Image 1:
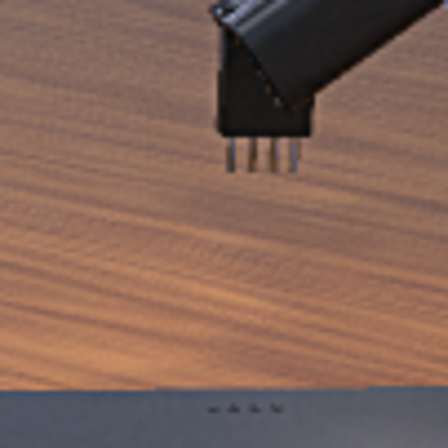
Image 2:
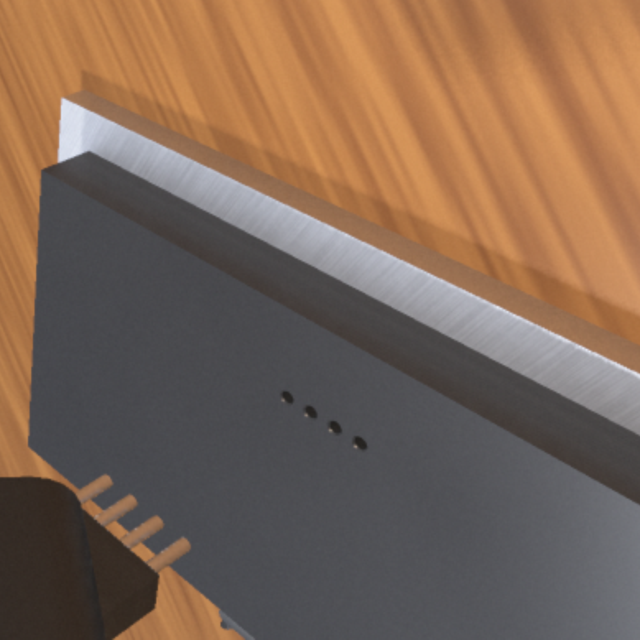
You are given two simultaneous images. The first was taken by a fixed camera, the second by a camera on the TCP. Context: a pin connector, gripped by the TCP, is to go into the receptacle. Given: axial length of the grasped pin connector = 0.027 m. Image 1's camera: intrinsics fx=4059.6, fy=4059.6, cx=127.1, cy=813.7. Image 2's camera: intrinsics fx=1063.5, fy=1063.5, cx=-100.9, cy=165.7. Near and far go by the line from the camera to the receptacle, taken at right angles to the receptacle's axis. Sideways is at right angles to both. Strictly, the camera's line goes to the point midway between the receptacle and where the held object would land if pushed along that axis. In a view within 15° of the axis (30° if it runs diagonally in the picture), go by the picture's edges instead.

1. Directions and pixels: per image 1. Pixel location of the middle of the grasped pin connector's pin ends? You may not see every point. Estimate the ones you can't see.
(261, 172)

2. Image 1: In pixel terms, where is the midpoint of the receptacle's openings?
(244, 408)

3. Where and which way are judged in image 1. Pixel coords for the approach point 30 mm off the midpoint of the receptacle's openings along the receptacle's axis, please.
(253, 226)

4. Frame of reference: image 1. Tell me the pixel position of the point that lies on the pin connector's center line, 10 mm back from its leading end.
(265, 110)

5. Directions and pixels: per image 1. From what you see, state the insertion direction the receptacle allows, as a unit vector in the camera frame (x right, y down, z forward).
[-0.04, 0.94, 0.34]

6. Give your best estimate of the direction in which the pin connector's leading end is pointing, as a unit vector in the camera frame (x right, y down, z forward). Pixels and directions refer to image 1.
[-0.04, 0.94, 0.35]

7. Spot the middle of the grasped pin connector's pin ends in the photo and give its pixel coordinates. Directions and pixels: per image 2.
(145, 511)

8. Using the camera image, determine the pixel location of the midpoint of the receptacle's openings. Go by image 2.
(322, 420)

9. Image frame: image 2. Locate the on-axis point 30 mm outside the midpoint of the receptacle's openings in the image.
(156, 531)

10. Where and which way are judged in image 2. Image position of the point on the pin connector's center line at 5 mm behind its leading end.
(110, 534)

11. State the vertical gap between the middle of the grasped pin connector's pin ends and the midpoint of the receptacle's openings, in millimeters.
36.7 mm

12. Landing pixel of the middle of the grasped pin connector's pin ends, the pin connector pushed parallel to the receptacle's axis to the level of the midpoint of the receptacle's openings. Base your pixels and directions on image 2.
(360, 370)

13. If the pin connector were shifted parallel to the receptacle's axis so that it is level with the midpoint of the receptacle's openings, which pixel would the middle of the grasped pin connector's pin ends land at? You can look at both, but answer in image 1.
(250, 392)

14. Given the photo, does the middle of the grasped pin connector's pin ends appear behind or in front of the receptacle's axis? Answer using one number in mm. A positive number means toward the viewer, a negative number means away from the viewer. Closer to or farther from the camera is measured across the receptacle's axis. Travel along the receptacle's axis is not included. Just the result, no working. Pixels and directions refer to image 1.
-10.6

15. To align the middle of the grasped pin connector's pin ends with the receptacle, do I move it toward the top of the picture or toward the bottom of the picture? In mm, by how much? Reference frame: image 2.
down, 2.3 mm

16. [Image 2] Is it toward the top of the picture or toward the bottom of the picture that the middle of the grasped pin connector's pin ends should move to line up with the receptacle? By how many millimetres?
down, 2.3 mm
